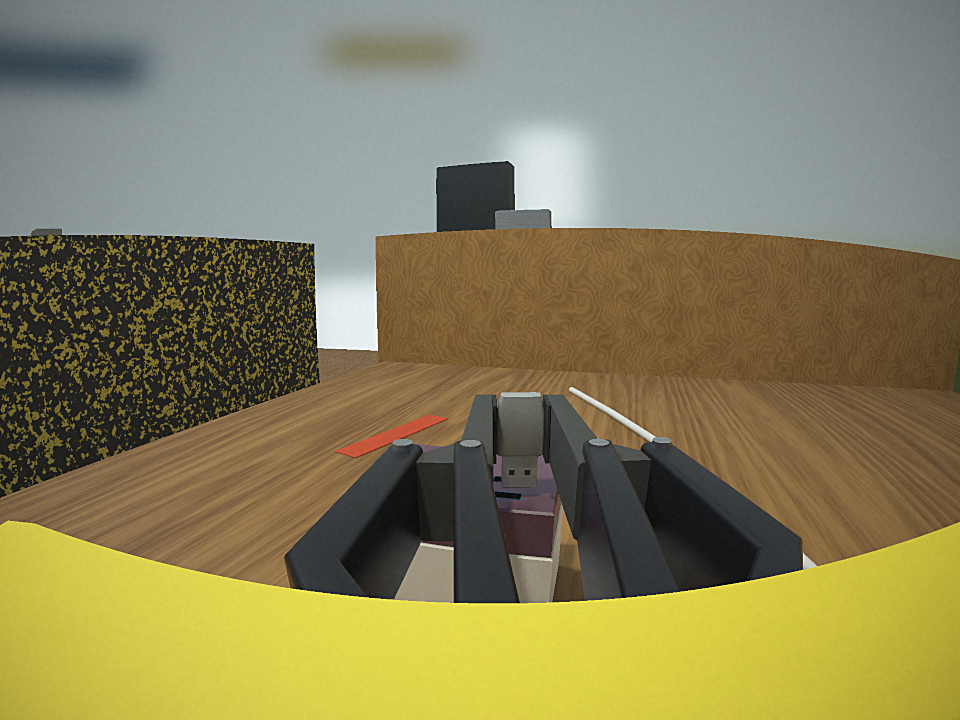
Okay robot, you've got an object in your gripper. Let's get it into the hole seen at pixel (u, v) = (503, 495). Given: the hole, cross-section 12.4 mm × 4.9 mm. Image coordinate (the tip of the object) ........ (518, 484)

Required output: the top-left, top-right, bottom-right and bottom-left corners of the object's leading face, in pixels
(501, 482), (535, 482), (536, 487), (501, 487)

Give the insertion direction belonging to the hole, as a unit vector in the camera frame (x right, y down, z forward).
[0.01, 0.99, 0.17]

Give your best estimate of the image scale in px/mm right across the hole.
2.9

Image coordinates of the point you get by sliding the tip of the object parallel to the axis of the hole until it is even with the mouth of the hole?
(518, 495)

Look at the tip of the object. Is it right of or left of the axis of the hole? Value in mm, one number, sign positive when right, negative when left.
+5.4

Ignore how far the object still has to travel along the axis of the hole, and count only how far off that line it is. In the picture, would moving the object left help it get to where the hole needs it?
Yes

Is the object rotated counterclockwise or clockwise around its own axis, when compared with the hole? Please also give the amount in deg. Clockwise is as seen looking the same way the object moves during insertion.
12° counterclockwise

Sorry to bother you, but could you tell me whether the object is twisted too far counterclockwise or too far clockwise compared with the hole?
Counterclockwise

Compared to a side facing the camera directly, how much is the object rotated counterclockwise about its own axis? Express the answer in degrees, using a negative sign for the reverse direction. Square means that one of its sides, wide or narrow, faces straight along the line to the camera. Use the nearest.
+4
